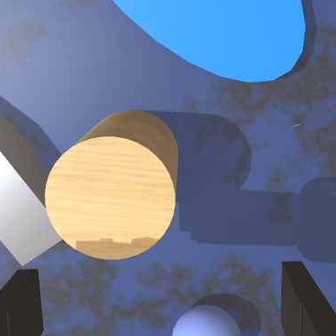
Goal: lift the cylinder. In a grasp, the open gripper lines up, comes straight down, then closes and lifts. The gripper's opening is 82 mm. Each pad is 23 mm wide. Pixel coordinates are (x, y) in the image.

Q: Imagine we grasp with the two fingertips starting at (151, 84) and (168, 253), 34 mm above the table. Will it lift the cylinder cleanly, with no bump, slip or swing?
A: Yes
